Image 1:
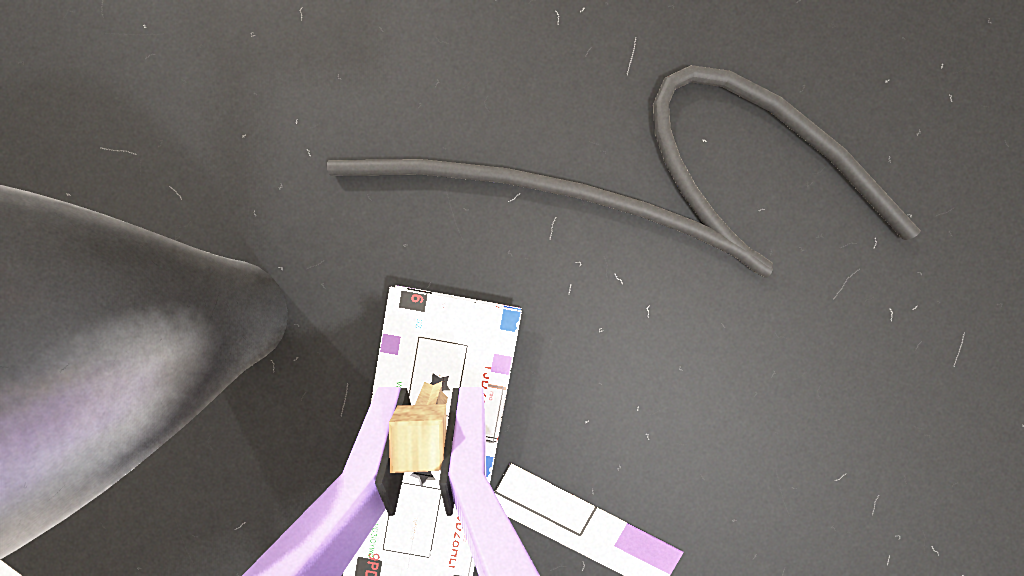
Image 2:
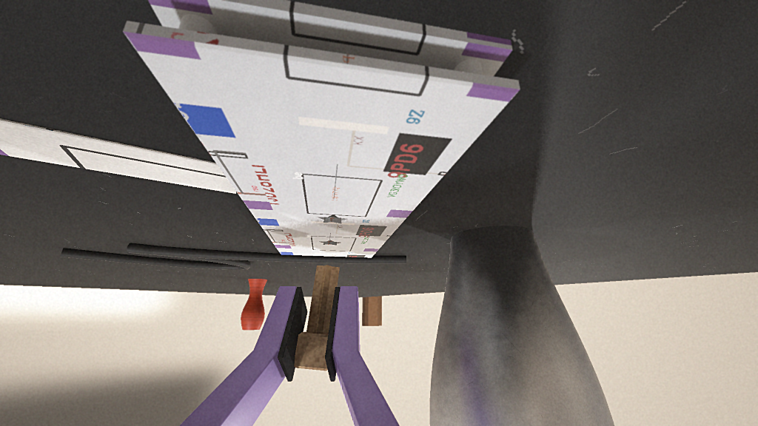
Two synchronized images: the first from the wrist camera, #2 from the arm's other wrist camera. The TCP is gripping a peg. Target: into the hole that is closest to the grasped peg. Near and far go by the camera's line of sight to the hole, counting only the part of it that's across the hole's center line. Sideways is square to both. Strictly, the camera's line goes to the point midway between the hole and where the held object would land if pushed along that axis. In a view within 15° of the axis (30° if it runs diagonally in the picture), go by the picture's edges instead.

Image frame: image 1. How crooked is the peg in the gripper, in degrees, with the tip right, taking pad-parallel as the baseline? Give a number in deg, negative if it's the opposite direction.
-5

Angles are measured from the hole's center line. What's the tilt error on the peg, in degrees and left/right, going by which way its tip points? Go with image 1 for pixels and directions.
5° left

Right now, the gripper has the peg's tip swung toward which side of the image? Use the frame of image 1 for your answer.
Left

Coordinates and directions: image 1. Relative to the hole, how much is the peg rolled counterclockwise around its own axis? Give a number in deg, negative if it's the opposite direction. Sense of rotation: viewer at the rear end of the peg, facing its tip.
10

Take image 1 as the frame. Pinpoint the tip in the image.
(433, 393)

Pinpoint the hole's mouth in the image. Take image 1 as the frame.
(438, 385)

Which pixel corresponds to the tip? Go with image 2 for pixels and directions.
(328, 266)

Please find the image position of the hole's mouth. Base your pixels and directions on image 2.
(330, 242)

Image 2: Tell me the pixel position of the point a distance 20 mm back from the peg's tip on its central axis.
(322, 309)

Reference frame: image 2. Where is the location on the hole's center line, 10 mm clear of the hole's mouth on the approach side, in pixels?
(329, 262)

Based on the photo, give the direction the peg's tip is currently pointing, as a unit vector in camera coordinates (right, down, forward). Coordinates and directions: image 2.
[0.09, -0.94, 0.34]

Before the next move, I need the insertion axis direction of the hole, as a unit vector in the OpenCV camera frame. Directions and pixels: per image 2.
[0.00, -0.95, 0.33]

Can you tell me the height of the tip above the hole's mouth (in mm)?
12.0

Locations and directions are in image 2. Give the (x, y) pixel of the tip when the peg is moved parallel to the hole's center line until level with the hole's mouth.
(330, 243)

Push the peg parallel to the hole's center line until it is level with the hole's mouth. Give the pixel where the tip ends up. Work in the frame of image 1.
(439, 383)
